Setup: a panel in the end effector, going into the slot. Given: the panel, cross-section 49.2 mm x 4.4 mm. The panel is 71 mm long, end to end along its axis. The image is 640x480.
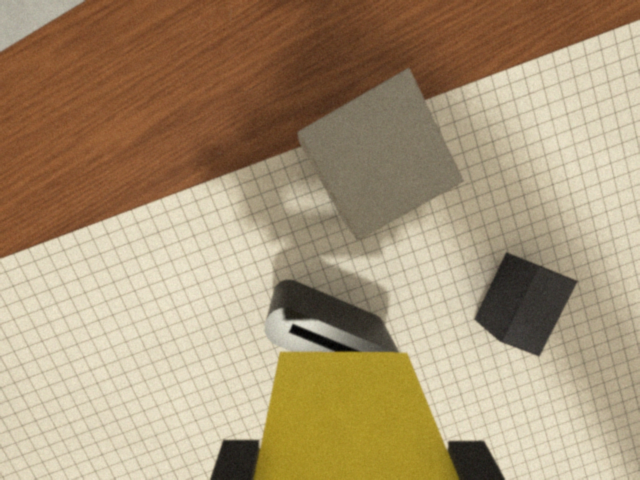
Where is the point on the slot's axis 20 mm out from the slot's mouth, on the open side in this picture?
[345, 369]
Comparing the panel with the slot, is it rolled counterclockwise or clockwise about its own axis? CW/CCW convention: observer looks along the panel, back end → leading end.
counterclockwise
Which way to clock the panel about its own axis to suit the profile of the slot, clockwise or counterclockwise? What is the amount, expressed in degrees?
23.8° clockwise
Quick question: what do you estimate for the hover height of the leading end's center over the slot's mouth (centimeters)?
2.4
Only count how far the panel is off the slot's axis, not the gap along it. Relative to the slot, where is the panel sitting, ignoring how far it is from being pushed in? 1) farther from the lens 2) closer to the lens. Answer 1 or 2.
2
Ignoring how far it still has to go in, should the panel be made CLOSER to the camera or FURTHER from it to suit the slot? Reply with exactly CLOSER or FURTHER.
FURTHER
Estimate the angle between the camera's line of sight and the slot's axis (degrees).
24.1
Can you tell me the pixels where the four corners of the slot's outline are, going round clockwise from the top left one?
[292, 323], [393, 364], [388, 373], [288, 332]
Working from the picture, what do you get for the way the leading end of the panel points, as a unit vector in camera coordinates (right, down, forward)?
[-0.01, -0.24, 0.97]
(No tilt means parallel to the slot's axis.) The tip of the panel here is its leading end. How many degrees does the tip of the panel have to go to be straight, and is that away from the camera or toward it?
3.2°, away from the camera
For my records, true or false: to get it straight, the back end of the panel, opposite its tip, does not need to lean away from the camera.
True
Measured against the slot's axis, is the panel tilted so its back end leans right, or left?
left
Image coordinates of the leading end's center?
[343, 356]
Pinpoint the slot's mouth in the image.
[341, 348]
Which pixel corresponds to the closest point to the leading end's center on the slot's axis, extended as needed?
[346, 374]
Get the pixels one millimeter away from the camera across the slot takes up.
2.1
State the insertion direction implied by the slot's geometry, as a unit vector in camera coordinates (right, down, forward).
[-0.05, -0.18, 0.98]
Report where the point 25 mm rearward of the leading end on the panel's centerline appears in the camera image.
[347, 393]
